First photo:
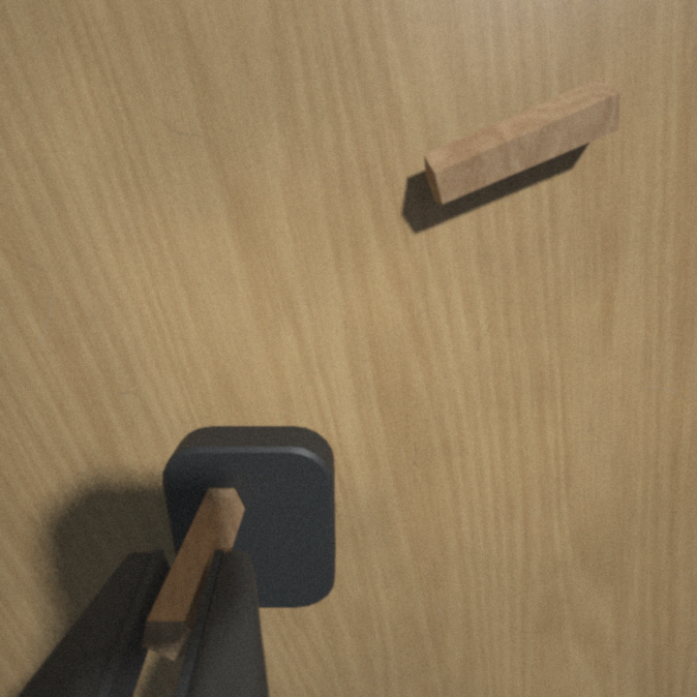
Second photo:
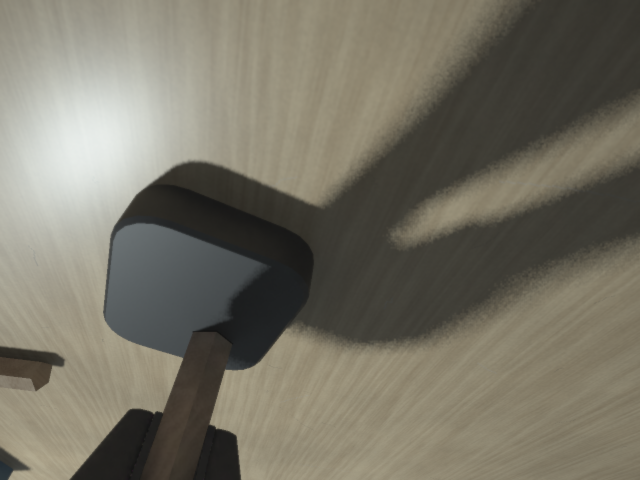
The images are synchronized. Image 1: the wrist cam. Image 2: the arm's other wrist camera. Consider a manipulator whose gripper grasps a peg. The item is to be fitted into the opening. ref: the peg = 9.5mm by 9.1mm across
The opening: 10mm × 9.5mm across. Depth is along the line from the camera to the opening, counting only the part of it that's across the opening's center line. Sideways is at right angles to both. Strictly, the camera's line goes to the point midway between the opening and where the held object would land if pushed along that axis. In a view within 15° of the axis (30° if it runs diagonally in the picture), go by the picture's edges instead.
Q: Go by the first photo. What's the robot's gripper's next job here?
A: It's lined up and straight, so push it straight in.
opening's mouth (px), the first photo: (223, 502)
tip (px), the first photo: (223, 503)
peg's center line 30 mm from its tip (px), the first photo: (173, 627)
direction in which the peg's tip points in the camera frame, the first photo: [0.00, -0.35, 0.94]
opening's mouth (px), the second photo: (211, 340)
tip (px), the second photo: (211, 341)
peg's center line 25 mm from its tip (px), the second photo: (173, 457)
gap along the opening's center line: 0.2 mm
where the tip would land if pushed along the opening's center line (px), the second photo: (211, 340)
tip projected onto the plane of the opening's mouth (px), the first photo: (223, 502)
